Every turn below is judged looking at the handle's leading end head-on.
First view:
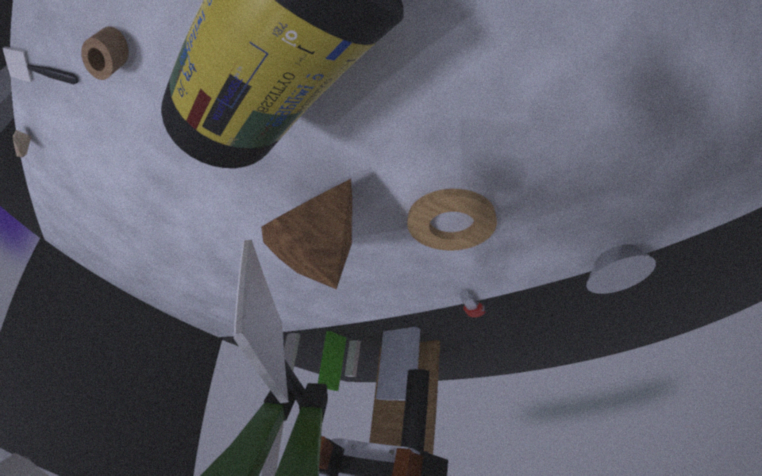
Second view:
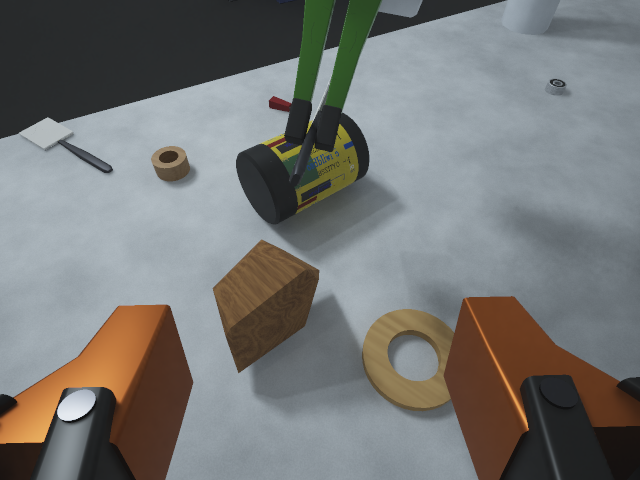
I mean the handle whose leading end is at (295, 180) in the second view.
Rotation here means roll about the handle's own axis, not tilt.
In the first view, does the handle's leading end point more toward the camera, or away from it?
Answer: away
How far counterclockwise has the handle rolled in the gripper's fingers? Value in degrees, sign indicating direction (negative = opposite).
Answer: -12.7
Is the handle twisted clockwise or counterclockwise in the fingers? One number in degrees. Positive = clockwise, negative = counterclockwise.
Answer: 12.7
